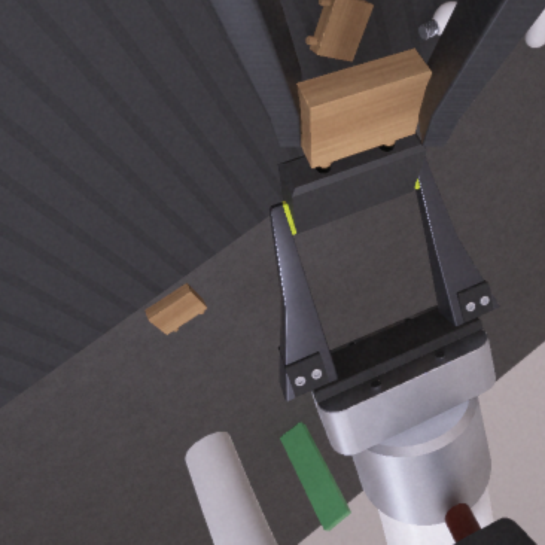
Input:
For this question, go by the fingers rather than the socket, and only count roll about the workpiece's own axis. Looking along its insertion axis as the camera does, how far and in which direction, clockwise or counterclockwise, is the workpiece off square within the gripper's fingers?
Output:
It's 22° counterclockwise off square in the fingers.

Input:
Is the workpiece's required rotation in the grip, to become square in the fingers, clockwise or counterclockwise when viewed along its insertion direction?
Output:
Clockwise
